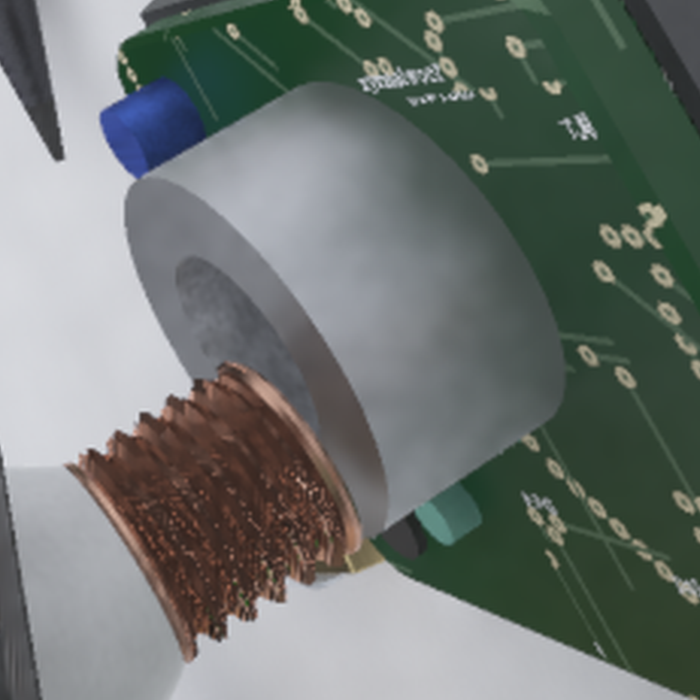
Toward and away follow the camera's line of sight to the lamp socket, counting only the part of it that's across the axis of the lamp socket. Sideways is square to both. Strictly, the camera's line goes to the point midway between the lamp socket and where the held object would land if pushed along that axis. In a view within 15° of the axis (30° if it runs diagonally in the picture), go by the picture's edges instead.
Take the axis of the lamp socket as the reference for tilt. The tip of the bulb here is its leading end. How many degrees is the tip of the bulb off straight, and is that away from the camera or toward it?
3.4°, toward the camera

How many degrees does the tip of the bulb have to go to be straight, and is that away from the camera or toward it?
3.4°, away from the camera

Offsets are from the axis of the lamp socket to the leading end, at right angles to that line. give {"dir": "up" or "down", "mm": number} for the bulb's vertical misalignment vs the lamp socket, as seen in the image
{"dir": "down", "mm": 6.9}

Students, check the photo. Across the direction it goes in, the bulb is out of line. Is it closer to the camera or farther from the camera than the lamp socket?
Closer
